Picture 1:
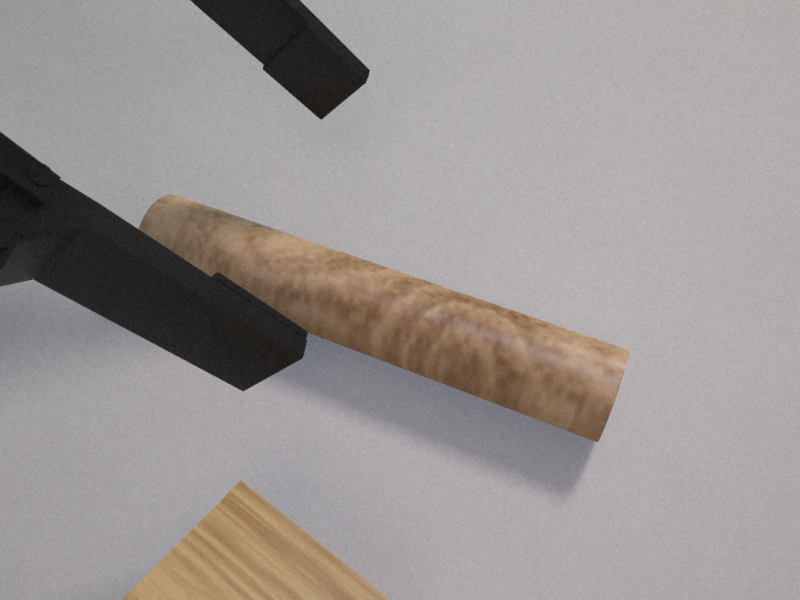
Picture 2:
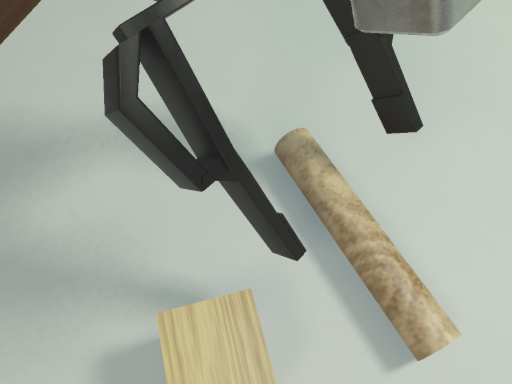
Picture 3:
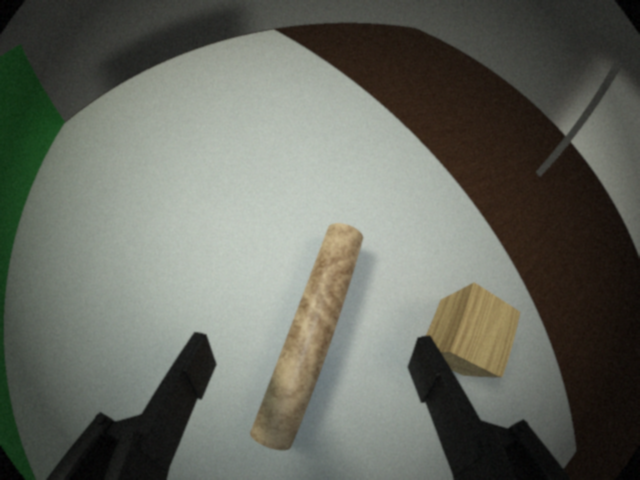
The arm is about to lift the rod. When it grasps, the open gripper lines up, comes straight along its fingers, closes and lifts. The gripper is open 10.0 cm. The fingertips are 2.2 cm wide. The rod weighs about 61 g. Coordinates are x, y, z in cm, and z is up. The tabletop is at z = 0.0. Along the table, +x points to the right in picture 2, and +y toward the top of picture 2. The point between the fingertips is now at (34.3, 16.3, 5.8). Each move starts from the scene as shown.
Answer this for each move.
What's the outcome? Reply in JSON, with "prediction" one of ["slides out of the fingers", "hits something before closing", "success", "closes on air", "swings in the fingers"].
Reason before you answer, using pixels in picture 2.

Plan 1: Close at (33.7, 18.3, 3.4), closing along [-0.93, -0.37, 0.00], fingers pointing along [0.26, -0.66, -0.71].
Open fingertips: (256, 202) and (398, 153)
Their height above the table: 3.4 cm
Way in: clear.
The fingers overlap it by 0.3 cm from their tips.
They meet a corner or a slope.
That's too steep for friction to hold.
Answer: {"prediction": "slides out of the fingers"}

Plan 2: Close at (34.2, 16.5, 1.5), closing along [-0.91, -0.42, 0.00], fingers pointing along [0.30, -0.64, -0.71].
Open fingertips: (265, 246) and (399, 188)
Their height above the table: 1.5 cm
Way in: clear.
The fingers overlap it by 3.0 cm from their tips.
Width at the pads: 3.0 cm
Once gripped, the pads press on it about 10° from head-on.
Weight: about 61 g
Center of mass: (355, 231)
The pads can hold that.
Answer: {"prediction": "success"}

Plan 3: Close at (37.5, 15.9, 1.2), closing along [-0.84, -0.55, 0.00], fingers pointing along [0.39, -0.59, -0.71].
Open fingertips: (325, 266) and (440, 190)
Their height above the table: 1.2 cm
Way in: clear.
The fingers overlap it by 3.5 cm from their tips.
Width at the pads: 2.8 cm
Once gripped, the pads press on it head-on.
Weight: about 61 g
Center of mass: (355, 231)
The pads can hold that.
Answer: {"prediction": "success"}
